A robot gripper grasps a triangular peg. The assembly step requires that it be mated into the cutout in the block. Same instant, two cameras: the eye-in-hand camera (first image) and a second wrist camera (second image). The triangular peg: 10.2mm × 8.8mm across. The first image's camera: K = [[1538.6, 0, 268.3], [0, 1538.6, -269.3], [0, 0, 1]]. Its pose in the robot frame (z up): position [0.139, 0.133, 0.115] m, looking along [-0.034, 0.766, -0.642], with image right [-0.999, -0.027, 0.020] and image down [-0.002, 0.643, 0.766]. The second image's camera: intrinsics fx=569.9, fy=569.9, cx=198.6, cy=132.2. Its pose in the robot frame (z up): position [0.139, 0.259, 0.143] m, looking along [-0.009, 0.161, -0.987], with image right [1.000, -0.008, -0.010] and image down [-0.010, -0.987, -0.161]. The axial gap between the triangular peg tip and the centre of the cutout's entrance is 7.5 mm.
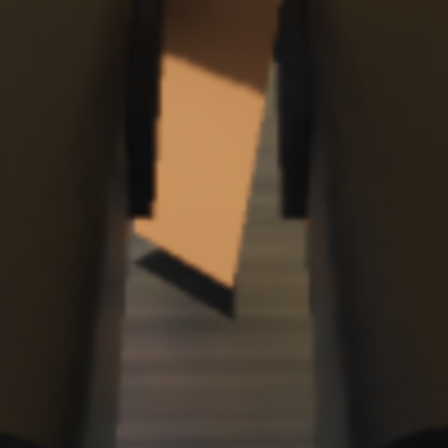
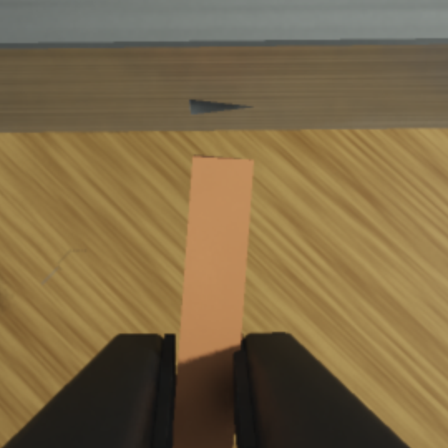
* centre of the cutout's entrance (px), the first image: (201, 261)
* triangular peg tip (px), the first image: (199, 233)
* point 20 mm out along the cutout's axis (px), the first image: (199, 172)
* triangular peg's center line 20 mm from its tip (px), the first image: (217, 103)
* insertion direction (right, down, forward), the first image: [-0.03, 0.64, 0.77]
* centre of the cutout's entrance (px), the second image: (212, 107)
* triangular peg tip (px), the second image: (213, 157)
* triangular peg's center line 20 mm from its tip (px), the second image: (203, 293)
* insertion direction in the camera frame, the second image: [-0.01, -0.99, 0.16]
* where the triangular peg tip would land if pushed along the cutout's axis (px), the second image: (212, 106)
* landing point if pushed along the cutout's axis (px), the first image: (199, 264)
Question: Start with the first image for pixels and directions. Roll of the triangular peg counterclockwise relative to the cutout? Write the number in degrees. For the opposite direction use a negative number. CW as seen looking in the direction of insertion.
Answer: 0
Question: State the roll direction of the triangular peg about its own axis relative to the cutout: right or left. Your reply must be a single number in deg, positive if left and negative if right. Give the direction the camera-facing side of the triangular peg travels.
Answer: 0
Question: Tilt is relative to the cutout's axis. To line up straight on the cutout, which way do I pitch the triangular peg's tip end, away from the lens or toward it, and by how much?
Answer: Away from the lens, 9°
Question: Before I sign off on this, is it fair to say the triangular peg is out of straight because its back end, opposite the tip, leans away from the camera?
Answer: Yes
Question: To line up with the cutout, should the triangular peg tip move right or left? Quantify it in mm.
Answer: right, 0.1 mm
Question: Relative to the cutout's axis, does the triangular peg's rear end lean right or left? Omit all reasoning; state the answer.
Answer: right
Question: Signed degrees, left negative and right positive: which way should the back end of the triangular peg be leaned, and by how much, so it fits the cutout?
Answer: -5°
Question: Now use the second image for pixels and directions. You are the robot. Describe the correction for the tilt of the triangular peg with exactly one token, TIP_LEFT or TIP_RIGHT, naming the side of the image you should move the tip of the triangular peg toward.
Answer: TIP_LEFT
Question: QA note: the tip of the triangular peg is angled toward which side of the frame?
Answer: Right
